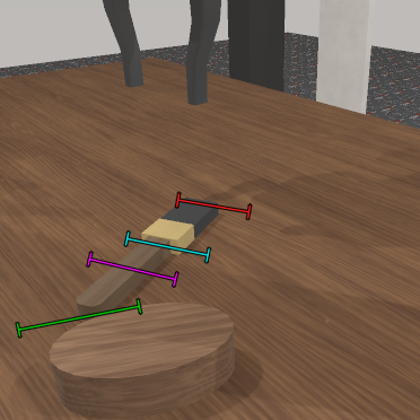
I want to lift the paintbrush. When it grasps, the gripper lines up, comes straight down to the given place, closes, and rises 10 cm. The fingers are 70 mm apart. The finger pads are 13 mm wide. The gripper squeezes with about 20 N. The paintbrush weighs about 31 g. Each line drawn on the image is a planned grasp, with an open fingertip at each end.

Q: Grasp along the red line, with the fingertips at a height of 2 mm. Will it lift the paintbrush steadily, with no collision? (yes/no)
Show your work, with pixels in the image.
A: Open fingertips: (178, 199) and (248, 212)
Way in: clear.
Between the pads: nothing. They close 4 mm to the side of it.
Answer: no
